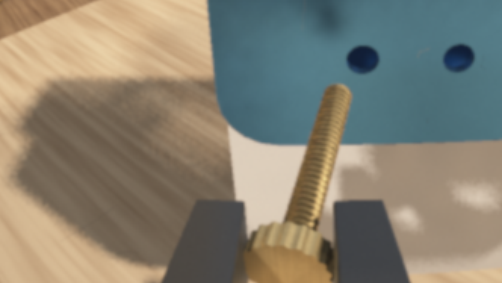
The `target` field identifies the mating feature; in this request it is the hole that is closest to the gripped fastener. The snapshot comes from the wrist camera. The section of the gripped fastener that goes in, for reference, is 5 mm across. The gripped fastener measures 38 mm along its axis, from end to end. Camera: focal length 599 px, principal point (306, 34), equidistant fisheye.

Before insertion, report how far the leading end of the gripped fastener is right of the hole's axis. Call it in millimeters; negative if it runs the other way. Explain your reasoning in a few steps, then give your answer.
Tip at (338, 94), hole at (362, 59)
Gap along the axis ≈ 12.6 mm
Pushed straight in, it lands at (335, 57)
Its miss has a component of 27.0 px left
Scale that way ≈ 5.26 px/mm
Offset = 27.0 / 5.26 = 5.1 mm
Answer: -5.1
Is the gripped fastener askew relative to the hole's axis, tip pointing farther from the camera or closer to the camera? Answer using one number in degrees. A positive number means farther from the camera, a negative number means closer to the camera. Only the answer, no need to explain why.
-3
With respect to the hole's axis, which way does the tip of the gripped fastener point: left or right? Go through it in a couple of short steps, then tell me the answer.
Tip at (338, 94)
30 mm back along its center line: (299, 228)
If it were straight, that would be at (347, 219)
The difference has a component of 49.6 px left
At about 7.52 px/mm, that's 49.6 / 7.52 = 6.6 mm
Its back end leans asin(6.6 / 30) = 13° that way, so its tip points right
Answer: Right
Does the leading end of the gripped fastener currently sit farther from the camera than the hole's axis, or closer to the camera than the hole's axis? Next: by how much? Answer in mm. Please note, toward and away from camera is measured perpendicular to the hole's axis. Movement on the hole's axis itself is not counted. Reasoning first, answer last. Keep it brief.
Tip at (338, 94), hole at (362, 59)
Gap along the axis ≈ 12.6 mm
Pushed straight in, it lands at (335, 57)
Its miss has a component of 5.7 px closer to the camera
Scale that way ≈ 4.54 px/mm
Offset = 5.7 / 4.54 = 1.3 mm
Answer: Closer, 1.3 mm
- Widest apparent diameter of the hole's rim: 34 px
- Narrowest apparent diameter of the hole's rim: 29 px
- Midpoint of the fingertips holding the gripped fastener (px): (290, 236)
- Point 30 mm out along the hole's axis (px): (378, 161)
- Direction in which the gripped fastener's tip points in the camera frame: [0.21, -0.53, 0.82]
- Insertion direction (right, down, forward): [0.00, -0.47, 0.88]
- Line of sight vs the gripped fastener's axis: 39°
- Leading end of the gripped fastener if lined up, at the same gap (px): (368, 96)
